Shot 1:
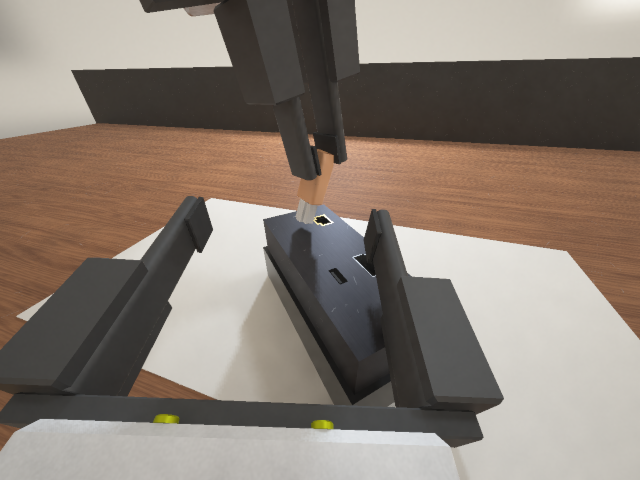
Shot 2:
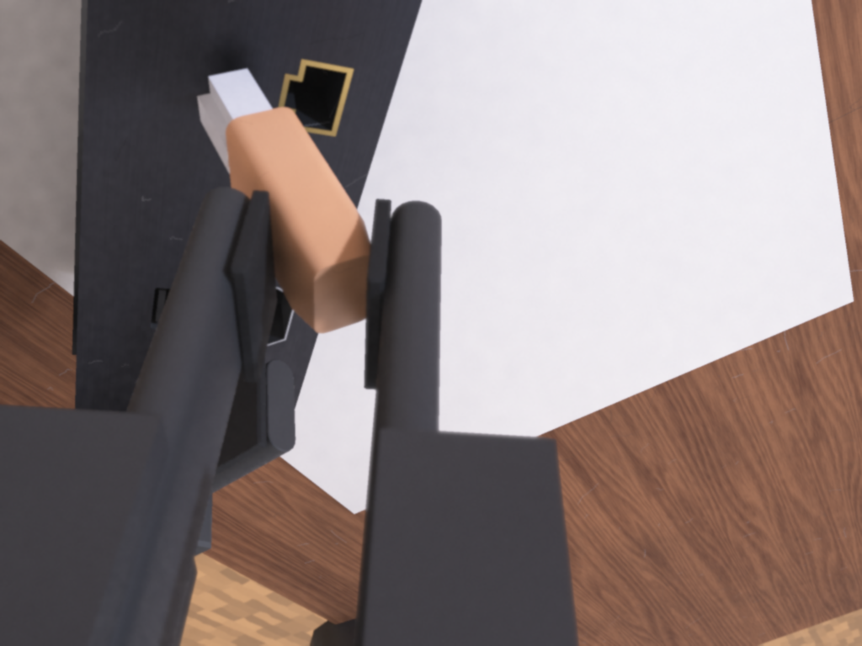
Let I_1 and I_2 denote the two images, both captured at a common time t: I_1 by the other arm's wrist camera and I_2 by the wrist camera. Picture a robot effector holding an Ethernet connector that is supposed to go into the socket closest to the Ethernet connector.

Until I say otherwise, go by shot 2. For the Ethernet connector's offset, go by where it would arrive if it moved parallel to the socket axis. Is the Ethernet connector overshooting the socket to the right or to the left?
left

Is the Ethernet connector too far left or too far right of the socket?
left

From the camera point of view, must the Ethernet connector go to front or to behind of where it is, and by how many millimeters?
To behind, 3 mm

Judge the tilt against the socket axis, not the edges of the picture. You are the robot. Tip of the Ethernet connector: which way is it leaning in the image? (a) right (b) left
b

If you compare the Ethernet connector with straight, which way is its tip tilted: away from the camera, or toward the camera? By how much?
Toward the camera, 5 degrees

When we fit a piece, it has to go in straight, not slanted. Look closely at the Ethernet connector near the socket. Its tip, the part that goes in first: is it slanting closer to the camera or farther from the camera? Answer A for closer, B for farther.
A

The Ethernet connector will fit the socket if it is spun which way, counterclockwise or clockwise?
clockwise

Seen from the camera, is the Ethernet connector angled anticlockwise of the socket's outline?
Yes

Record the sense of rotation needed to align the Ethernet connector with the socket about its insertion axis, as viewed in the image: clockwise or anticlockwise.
clockwise
